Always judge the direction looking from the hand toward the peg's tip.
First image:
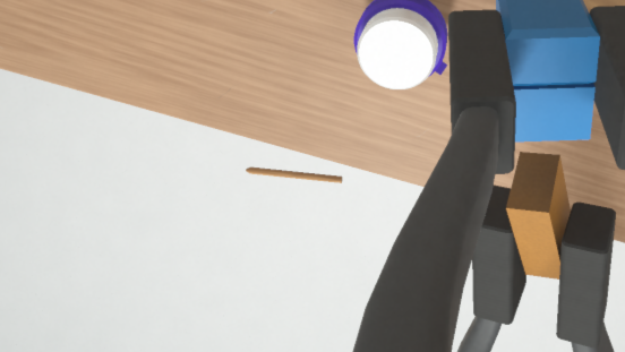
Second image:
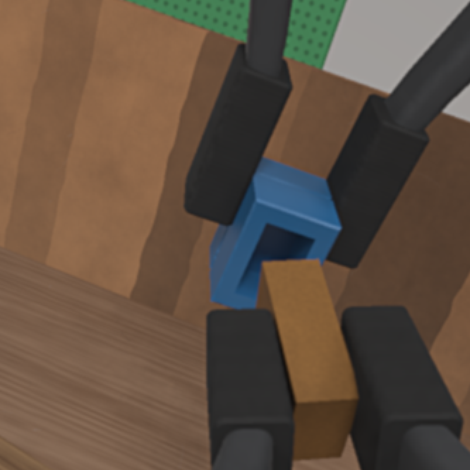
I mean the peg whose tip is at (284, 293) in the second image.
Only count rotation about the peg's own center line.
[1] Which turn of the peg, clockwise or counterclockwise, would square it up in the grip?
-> counterclockwise
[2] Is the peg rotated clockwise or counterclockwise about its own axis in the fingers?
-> clockwise
